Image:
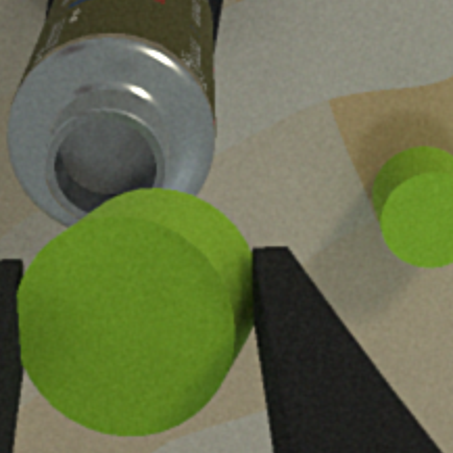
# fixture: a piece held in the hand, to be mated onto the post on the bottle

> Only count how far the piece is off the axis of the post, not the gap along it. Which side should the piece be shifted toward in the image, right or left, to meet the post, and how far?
Left, 8.7 mm

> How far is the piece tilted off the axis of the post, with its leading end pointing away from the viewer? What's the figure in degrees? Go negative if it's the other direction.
+9

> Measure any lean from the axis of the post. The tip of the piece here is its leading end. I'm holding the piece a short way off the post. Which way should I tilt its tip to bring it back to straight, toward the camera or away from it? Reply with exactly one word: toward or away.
toward

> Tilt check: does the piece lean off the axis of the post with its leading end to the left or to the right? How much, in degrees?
right, 11 deg

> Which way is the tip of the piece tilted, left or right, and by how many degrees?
Right, 11 degrees

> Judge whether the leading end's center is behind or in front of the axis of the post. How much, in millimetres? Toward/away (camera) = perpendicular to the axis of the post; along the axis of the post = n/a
in front, 2.9 mm

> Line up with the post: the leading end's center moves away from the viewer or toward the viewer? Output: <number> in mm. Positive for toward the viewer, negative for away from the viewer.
-2.9

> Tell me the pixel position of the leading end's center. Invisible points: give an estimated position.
[159, 288]

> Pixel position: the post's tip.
[105, 168]

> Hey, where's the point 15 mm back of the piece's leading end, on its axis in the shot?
[131, 318]

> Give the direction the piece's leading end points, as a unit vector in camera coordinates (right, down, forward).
[0.21, -0.19, 0.96]

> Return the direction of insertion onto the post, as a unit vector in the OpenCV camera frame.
[0.04, -0.37, 0.93]

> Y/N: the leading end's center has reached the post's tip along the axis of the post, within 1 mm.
no

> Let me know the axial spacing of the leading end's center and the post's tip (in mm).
47.5 mm

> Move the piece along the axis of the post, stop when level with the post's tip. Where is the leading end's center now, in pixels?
[167, 157]
